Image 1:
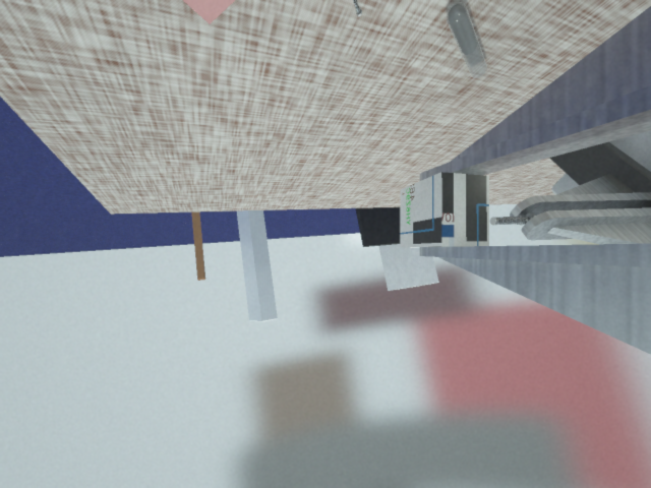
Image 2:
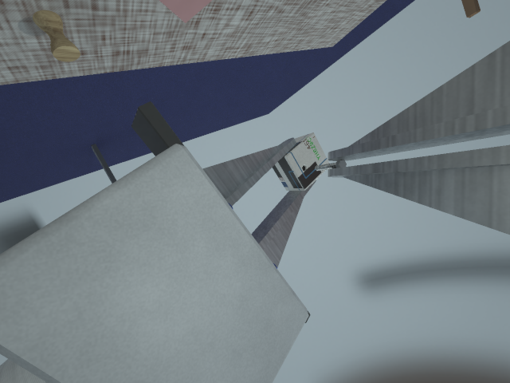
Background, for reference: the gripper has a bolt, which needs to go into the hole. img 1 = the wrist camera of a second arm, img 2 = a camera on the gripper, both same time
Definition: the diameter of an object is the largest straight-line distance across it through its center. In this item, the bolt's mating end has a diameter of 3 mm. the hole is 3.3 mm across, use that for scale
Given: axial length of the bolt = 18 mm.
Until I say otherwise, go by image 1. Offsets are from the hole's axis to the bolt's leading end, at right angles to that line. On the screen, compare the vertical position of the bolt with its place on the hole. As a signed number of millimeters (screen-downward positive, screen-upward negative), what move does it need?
-1 mm
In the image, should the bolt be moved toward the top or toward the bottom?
Top
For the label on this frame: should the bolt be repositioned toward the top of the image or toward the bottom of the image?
Top
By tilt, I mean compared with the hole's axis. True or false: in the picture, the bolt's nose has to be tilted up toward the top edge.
True
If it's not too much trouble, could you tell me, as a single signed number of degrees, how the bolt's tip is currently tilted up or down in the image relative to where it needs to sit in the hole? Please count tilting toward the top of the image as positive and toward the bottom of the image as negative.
-3°
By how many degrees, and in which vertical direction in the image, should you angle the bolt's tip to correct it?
3° up
